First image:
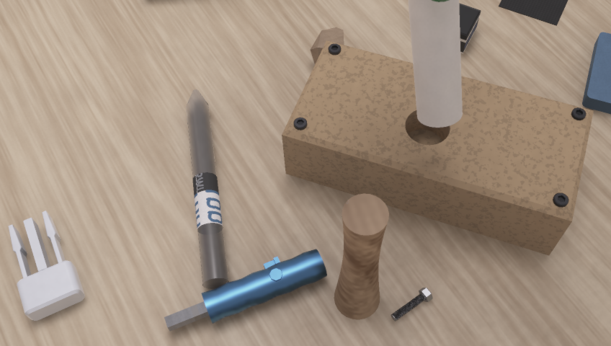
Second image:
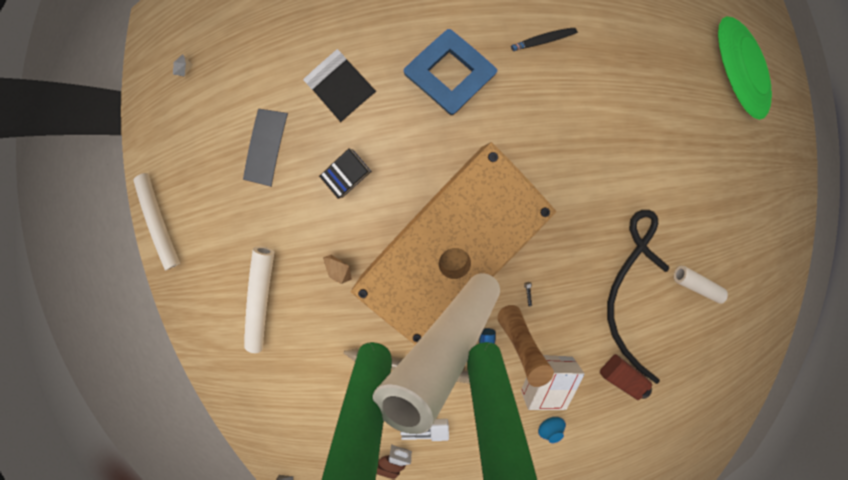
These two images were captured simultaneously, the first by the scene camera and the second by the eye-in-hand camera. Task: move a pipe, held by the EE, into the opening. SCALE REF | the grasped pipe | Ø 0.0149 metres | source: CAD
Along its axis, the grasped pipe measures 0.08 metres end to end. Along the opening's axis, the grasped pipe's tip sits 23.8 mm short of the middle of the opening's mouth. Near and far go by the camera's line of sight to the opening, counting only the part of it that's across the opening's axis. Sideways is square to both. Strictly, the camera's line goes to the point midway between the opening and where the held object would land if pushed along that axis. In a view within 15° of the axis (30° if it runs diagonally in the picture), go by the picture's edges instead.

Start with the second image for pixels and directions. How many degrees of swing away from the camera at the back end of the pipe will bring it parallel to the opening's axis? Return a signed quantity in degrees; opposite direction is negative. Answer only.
+9
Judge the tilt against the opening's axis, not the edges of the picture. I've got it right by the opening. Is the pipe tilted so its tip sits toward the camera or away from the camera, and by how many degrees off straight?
Tip away from the camera, 9°
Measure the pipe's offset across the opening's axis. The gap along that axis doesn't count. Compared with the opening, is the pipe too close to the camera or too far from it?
Too far
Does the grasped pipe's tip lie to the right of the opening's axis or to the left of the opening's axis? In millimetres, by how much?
Right, 8.5 mm
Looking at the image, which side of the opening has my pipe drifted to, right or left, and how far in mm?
Right, 8.5 mm
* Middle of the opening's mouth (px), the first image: (427, 126)
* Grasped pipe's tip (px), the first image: (439, 114)
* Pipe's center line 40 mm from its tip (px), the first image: (433, 3)
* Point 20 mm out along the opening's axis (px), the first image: (434, 93)
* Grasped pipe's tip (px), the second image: (483, 289)
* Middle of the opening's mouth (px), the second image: (454, 263)
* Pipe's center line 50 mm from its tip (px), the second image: (446, 346)
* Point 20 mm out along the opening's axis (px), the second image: (458, 276)
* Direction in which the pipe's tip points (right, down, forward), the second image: [0.38, -0.20, 0.90]
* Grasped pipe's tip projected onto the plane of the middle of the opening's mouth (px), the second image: (475, 272)
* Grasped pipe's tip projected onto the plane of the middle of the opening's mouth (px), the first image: (430, 153)
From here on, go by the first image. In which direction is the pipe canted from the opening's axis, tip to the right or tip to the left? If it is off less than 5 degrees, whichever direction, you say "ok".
Right
